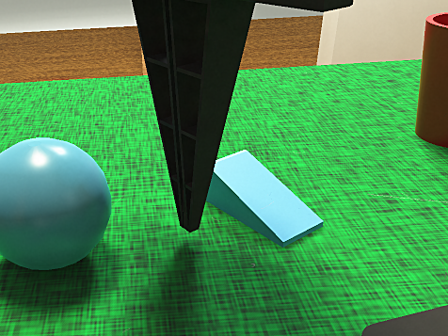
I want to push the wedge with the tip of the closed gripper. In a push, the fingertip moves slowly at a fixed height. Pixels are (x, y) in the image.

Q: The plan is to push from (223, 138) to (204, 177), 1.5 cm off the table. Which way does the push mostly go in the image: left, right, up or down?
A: down

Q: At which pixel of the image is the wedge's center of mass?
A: (251, 194)

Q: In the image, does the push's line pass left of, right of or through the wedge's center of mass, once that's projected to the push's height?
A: Left of it

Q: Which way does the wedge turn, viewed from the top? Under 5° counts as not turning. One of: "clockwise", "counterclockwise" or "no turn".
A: counterclockwise
